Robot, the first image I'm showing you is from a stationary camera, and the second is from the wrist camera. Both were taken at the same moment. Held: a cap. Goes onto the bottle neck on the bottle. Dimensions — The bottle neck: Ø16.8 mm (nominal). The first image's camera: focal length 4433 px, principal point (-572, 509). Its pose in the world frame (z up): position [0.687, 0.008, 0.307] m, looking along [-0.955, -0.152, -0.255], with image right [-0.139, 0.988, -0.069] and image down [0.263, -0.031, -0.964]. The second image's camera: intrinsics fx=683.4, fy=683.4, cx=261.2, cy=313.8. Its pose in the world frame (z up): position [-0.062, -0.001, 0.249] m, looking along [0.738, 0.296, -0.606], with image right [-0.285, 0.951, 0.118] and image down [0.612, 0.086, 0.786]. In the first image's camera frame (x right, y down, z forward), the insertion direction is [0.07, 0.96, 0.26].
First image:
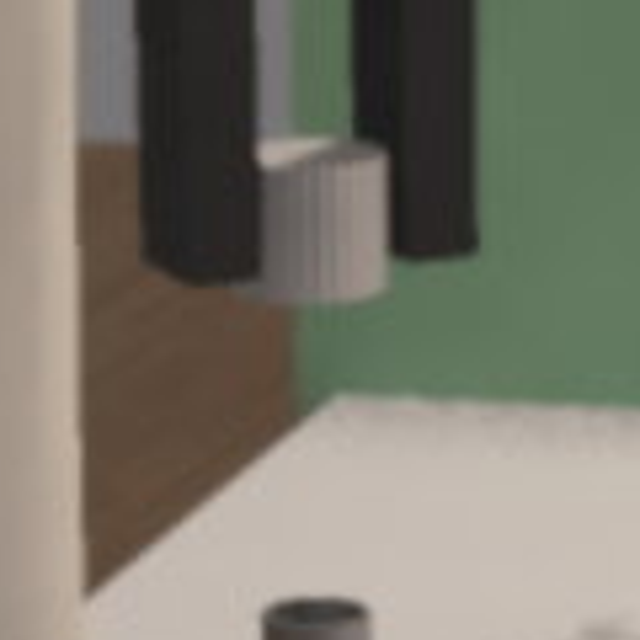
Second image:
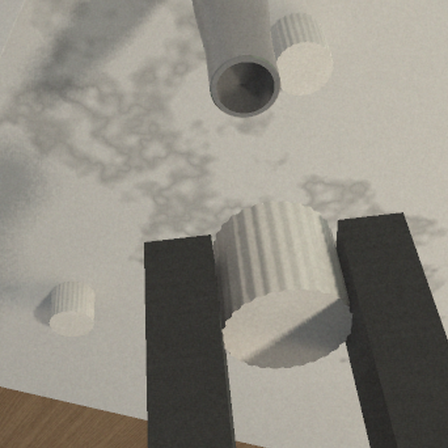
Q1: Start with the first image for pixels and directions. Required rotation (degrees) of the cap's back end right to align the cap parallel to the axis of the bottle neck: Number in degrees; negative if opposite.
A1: 0.0
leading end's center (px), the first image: (309, 287)
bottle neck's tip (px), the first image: (315, 611)
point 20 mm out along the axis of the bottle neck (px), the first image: (313, 485)
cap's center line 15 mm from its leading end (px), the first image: (307, 189)
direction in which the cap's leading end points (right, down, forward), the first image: [0.07, 0.96, 0.25]
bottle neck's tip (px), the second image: (245, 88)
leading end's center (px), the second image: (272, 245)
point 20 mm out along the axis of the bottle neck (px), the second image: (255, 142)
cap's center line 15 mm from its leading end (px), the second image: (283, 307)
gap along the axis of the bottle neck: 51 mm
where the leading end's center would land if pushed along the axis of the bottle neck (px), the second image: (245, 89)
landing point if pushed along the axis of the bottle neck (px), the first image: (315, 611)
